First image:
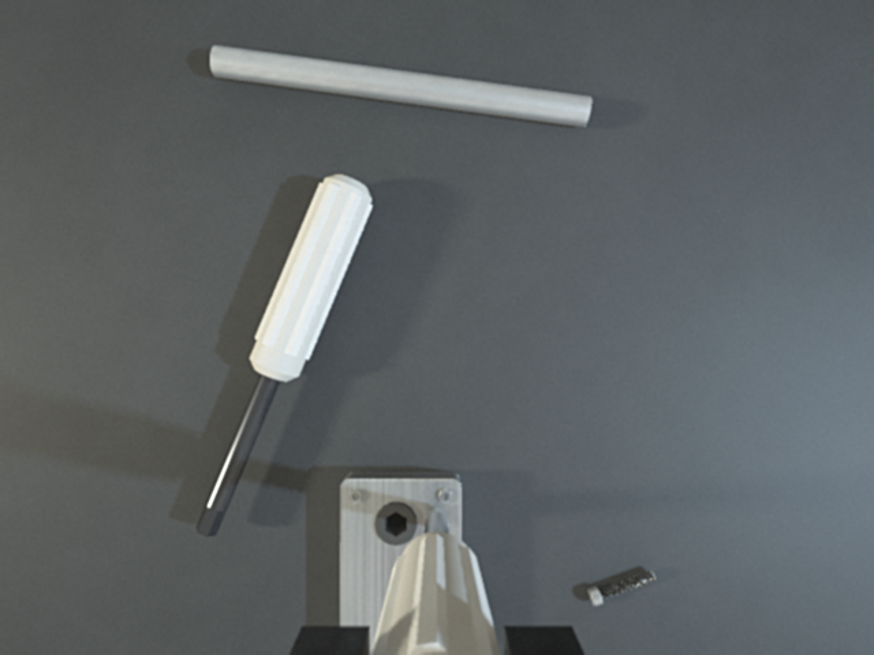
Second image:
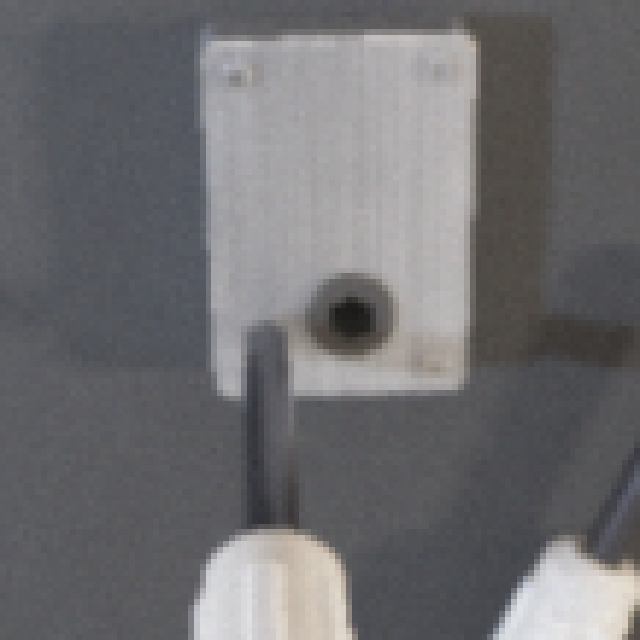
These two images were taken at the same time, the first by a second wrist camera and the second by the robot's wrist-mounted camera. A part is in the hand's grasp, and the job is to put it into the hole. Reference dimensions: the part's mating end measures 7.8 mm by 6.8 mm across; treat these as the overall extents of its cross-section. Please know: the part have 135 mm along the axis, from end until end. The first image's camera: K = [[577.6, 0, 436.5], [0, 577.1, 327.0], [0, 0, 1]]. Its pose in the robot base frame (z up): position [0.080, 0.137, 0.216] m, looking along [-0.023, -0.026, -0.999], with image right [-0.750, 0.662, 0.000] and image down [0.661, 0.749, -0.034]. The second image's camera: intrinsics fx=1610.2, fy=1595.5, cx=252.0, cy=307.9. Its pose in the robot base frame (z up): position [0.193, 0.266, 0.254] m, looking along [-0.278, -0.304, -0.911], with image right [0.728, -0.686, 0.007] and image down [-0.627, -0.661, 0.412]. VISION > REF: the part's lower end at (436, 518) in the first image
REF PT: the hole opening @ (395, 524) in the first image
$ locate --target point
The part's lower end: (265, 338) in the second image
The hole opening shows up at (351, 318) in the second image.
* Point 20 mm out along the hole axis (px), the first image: (391, 544)
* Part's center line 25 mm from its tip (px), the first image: (436, 534)
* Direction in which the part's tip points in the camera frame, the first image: [0.00, 0.13, 0.99]
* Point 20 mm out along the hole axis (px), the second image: (359, 373)
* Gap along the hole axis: 1 mm
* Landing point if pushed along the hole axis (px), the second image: (265, 334)
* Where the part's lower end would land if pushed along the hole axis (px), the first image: (436, 517)

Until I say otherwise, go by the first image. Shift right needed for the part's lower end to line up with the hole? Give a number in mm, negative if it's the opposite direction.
-14

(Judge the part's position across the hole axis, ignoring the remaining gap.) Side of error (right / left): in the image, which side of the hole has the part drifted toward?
Right

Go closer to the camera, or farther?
Farther.

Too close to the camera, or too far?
Too close.

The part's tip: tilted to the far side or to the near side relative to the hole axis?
Far side

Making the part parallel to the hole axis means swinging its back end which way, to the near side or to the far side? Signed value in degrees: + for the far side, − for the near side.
+6

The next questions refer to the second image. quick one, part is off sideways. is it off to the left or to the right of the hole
to the left
